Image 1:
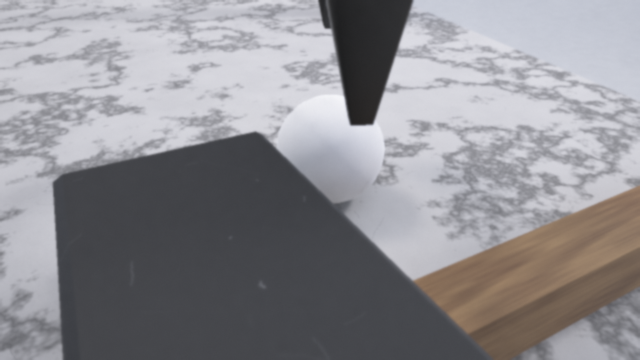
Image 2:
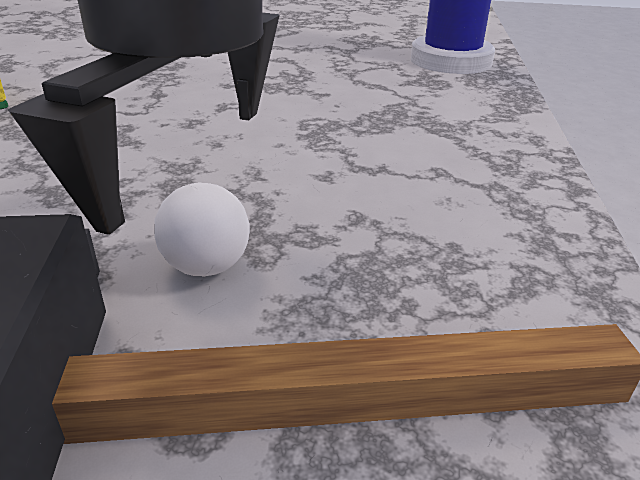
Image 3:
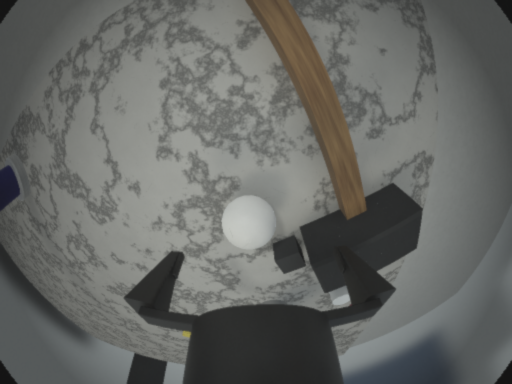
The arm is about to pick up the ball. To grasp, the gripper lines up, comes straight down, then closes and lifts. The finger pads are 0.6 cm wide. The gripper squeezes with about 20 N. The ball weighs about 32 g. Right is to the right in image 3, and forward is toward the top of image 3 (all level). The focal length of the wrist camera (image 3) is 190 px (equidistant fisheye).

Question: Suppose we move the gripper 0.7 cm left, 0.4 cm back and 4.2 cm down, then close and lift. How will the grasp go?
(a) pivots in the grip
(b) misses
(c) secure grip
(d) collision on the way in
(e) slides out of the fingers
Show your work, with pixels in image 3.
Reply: Open fingertips: (190, 222) and (309, 219)
Their height above the table: 2.3 cm
Way in: clear.
The fingers overlap it by 2.4 cm from their tips.
Width at the pads: 4.6 cm
Once gripped, the pads press on it head-on.
Weight: about 32 g
Center of mass: (249, 222), 0.0 cm horizontally from the middle of where it's gripped
The pads can hold that.
Answer: c

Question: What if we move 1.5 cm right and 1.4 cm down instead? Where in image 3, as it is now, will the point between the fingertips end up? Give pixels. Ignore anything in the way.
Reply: (277, 240)

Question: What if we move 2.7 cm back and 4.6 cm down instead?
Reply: (257, 238)

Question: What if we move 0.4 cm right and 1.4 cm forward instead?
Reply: (264, 240)
